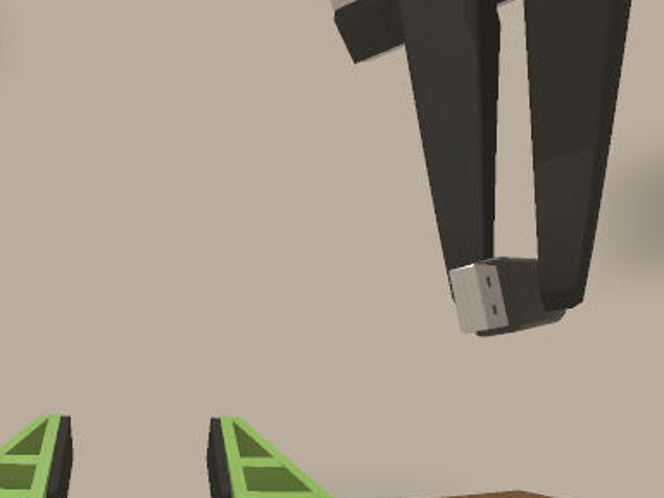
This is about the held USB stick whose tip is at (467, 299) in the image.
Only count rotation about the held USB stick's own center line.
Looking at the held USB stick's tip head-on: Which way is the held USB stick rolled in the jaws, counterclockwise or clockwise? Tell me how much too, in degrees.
Counterclockwise, 5°
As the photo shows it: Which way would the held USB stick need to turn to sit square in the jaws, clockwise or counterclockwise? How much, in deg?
Clockwise, 5°
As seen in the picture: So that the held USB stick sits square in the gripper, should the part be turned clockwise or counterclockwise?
Clockwise
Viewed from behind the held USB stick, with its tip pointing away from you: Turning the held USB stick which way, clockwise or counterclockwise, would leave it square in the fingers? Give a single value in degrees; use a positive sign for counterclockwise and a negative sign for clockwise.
5
